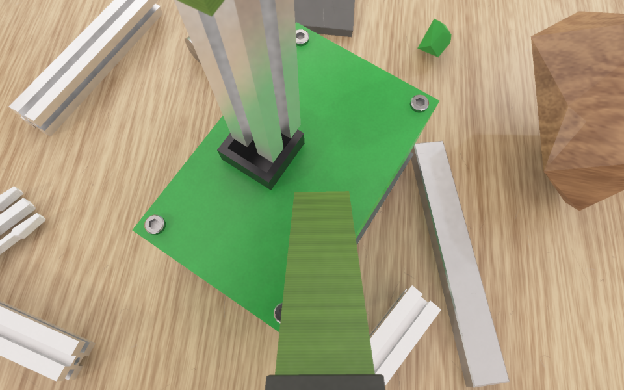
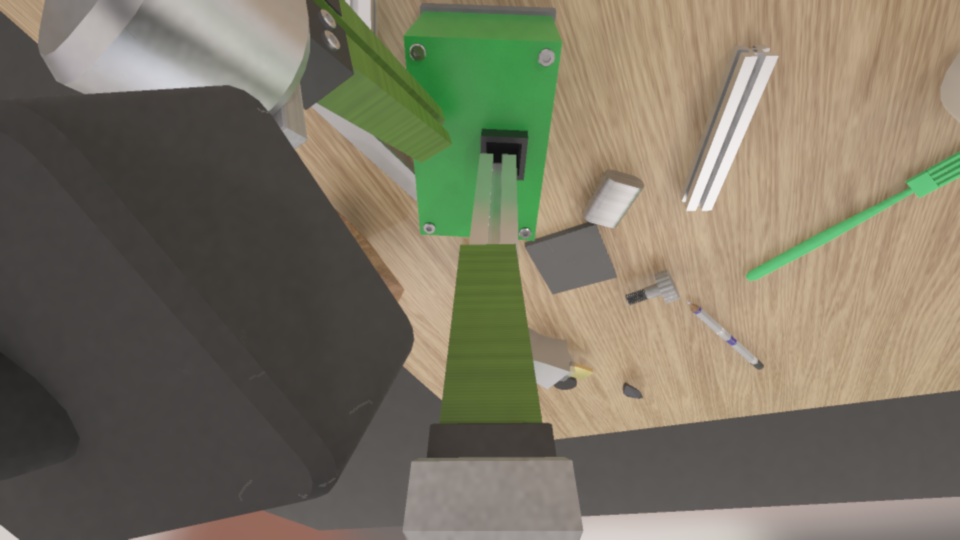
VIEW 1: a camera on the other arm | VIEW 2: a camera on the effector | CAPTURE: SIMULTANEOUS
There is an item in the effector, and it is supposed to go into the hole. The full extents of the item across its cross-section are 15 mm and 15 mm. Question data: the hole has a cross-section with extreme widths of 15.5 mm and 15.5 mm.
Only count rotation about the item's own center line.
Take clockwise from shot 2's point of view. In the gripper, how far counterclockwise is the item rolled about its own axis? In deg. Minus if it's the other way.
-3.0

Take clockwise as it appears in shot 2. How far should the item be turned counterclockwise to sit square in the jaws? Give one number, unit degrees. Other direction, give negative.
3.0

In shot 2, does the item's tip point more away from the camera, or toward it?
away

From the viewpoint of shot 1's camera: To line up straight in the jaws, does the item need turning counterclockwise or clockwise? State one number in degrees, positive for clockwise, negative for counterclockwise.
-3.0

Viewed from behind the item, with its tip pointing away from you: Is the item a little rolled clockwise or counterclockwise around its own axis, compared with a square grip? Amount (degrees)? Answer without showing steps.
3.0° clockwise
